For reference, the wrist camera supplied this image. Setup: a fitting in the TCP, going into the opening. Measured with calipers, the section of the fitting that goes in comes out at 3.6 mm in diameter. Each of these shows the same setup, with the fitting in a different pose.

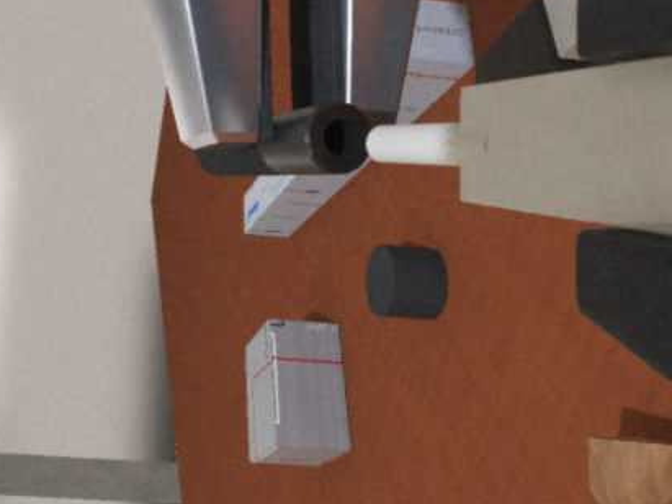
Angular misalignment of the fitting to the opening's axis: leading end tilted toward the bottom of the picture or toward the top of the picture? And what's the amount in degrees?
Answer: up, 3°

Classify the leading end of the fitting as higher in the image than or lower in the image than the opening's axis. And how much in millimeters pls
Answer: lower, 1 mm

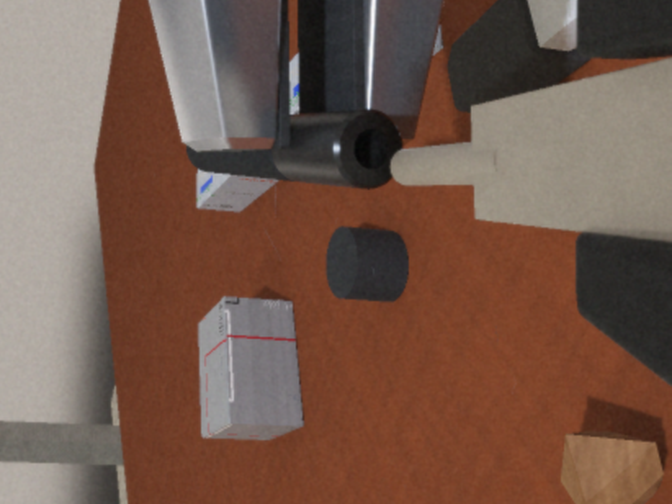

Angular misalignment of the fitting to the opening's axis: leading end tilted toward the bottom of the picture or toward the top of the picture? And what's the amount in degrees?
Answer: down, 3°

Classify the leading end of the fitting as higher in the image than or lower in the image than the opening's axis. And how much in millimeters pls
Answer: lower, 2 mm

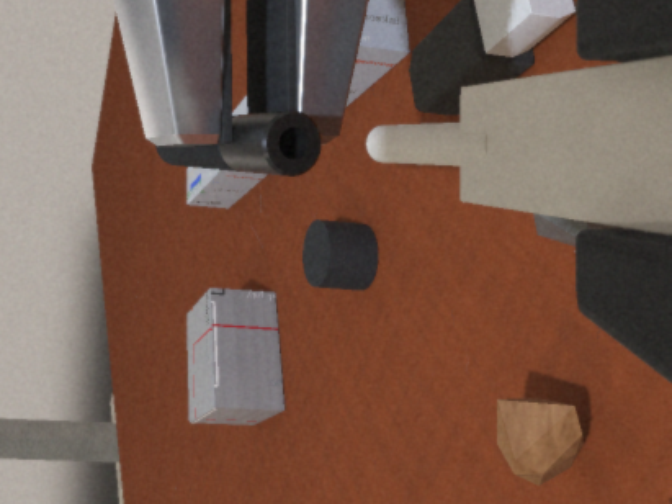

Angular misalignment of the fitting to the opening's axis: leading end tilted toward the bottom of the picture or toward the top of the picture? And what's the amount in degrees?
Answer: 0°

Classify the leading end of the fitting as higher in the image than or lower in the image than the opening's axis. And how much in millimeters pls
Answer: 0 mm

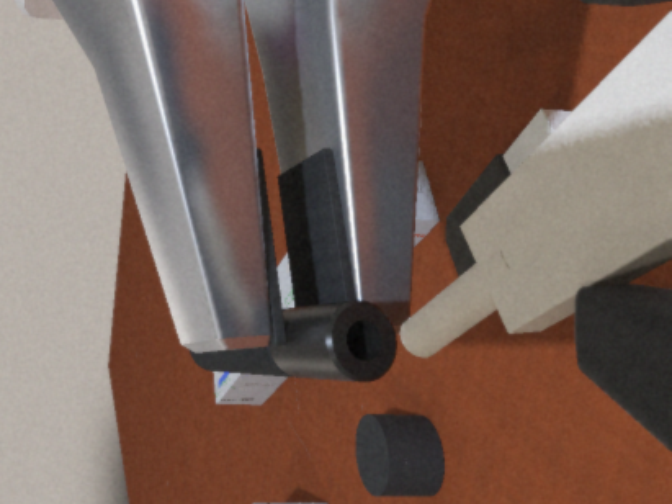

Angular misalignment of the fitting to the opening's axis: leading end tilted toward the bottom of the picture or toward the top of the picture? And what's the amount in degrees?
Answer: down, 21°

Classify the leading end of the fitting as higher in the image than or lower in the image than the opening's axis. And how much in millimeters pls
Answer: 0 mm

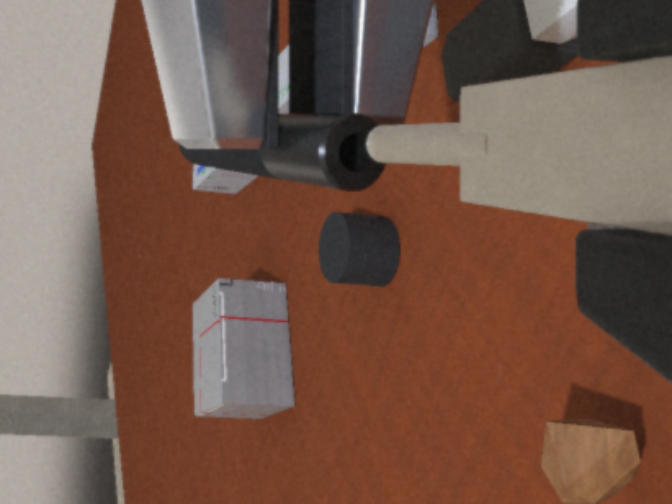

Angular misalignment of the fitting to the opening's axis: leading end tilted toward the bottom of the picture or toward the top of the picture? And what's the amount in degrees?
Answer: down, 2°

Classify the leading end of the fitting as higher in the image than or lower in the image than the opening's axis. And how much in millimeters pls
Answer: higher, 1 mm

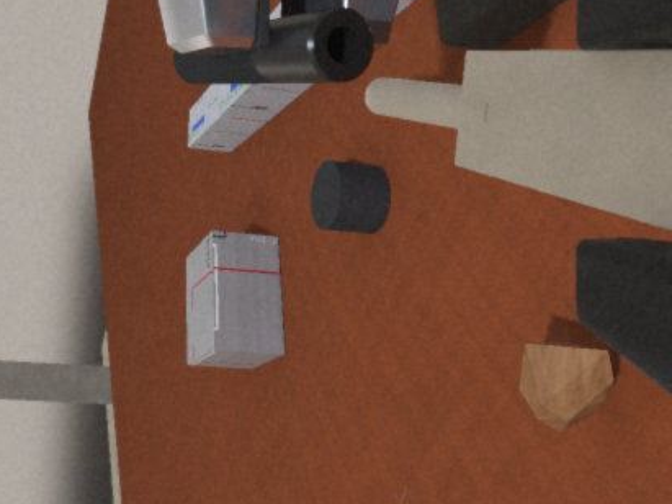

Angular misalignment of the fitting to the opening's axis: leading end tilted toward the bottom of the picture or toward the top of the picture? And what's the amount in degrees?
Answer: up, 4°

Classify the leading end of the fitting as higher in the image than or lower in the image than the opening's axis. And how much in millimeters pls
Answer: lower, 5 mm

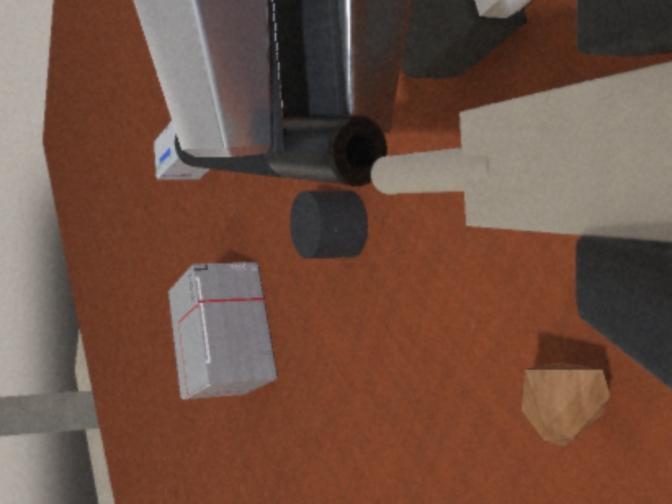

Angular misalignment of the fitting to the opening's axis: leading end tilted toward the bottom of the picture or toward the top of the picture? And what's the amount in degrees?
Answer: down, 6°

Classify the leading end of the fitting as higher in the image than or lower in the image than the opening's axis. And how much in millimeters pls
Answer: lower, 2 mm

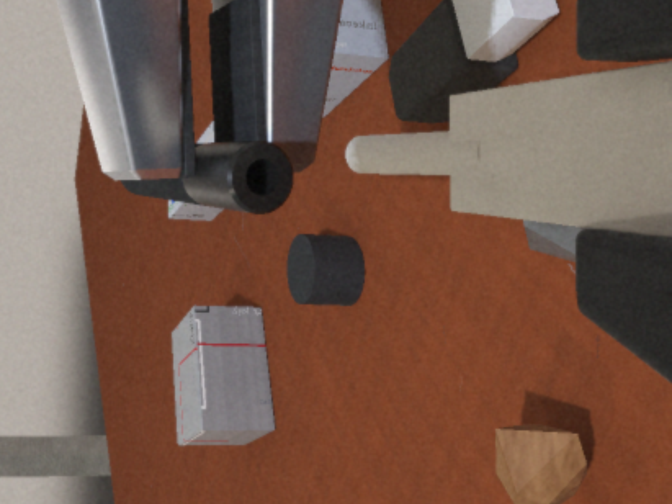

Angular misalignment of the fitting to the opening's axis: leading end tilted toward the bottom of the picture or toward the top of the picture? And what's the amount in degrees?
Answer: 0°

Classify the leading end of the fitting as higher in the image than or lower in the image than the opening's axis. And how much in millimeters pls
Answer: higher, 3 mm
